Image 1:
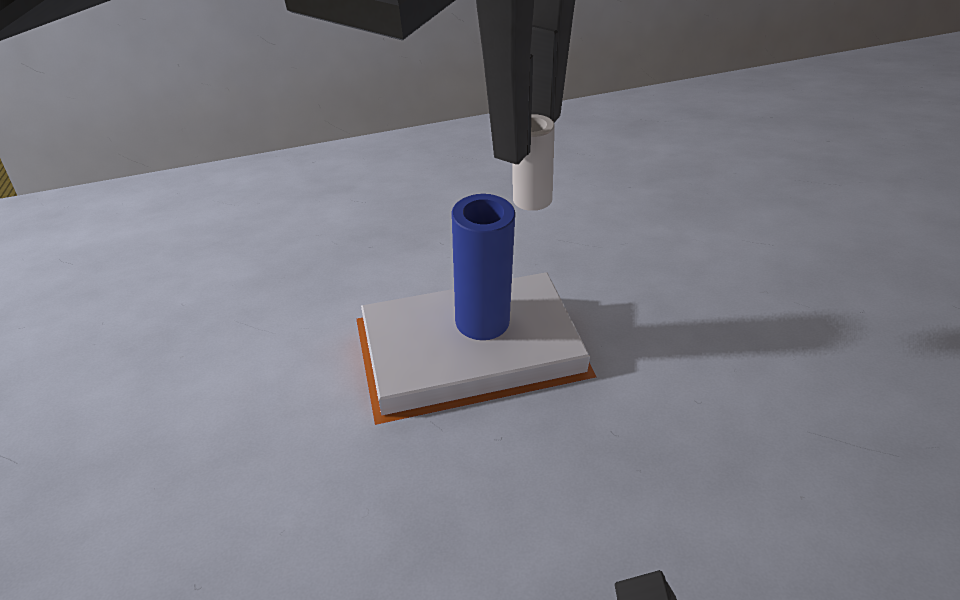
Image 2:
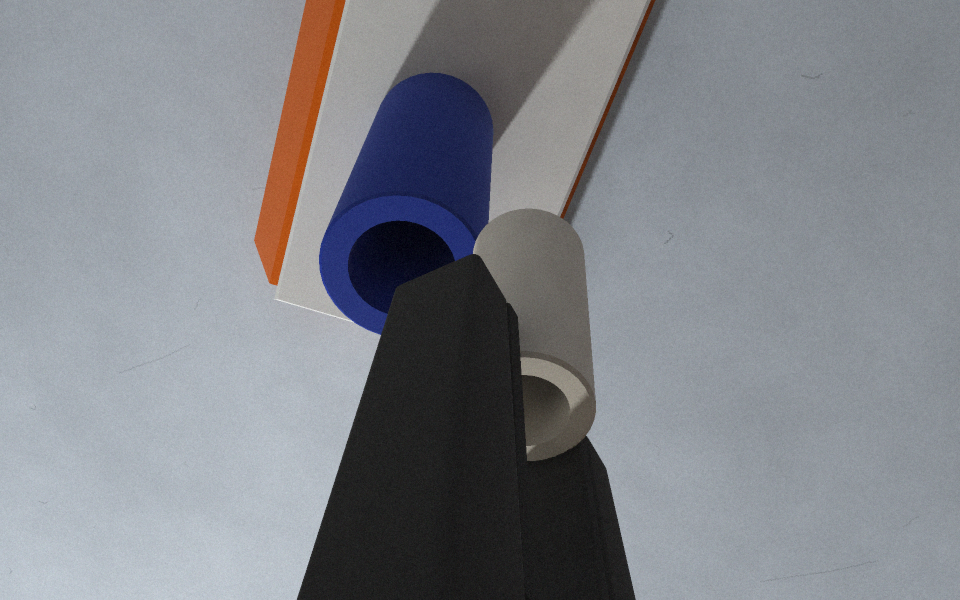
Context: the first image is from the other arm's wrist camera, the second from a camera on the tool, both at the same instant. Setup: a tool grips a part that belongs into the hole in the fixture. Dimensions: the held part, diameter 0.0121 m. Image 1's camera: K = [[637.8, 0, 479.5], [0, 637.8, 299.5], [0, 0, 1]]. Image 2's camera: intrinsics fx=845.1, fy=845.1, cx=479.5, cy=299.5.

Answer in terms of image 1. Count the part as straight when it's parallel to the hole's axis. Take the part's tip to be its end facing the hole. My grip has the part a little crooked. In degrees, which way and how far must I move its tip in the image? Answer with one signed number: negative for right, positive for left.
3°
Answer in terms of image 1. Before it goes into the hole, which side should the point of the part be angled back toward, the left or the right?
It should be angled back toward the left.
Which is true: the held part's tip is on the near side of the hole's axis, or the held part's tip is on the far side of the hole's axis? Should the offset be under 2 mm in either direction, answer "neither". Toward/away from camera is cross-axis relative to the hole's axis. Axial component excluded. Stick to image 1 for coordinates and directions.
near side
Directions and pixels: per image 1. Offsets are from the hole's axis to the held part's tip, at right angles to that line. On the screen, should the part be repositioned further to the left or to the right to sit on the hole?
It should be repositioned further to the left.
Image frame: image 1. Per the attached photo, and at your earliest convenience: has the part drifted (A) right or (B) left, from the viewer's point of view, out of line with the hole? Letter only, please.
A
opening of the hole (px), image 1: (483, 211)
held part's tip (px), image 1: (532, 198)
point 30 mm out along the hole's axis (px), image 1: (484, 129)
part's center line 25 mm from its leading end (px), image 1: (532, 125)
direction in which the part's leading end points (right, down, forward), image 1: [0.06, 0.71, 0.70]
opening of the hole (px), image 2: (402, 270)
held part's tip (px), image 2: (528, 258)
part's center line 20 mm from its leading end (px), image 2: (524, 372)
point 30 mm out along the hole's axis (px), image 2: (366, 421)
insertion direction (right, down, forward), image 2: [0.03, -0.51, 0.86]
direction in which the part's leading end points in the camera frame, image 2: [0.06, -0.55, 0.83]
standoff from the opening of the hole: 11 mm
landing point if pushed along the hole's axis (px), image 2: (526, 214)
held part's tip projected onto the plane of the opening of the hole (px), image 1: (530, 227)
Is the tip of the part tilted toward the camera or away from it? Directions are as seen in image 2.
toward
